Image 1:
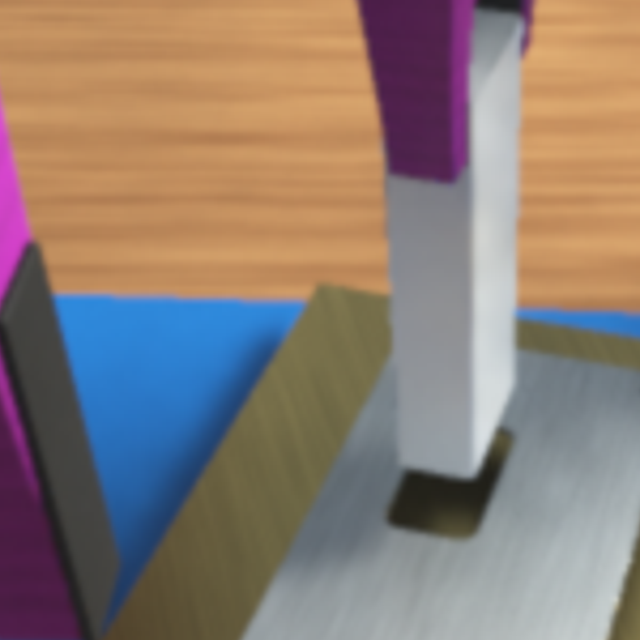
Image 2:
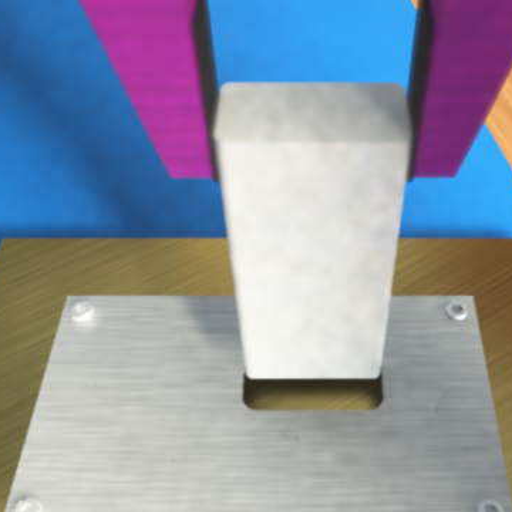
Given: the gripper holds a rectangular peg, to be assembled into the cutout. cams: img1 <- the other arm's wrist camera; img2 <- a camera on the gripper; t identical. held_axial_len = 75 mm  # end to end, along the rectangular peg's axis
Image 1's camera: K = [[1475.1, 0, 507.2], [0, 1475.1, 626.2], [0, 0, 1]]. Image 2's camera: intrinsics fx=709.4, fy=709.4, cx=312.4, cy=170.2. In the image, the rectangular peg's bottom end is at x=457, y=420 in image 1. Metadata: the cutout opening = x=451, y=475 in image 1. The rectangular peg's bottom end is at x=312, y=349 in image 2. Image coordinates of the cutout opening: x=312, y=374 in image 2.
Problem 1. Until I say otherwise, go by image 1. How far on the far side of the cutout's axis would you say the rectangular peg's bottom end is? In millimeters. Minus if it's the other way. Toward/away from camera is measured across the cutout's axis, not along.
-0.4

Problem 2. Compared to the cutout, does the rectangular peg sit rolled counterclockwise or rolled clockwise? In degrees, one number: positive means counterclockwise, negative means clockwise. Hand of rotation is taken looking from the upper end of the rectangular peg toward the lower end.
0.0

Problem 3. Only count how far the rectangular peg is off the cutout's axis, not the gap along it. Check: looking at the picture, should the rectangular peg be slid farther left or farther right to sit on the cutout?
Farther left

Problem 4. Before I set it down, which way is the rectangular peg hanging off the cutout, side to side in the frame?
Right
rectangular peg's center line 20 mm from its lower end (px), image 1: x=456, y=336
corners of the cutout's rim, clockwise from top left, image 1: x=430, y=413, x=519, y=430, x=473, y=543, x=378, y=524
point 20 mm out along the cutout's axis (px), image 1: x=450, y=398
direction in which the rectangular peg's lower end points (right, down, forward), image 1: [-0.02, 0.68, 0.73]
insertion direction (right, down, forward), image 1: [-0.02, 0.68, 0.74]
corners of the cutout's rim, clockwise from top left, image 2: x=245, y=341, x=379, y=341, x=384, y=410, x=240, y=410
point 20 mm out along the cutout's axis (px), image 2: x=312, y=332
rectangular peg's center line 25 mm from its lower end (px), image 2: x=312, y=288
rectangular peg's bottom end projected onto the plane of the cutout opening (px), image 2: x=312, y=379
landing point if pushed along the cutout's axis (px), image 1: x=457, y=477
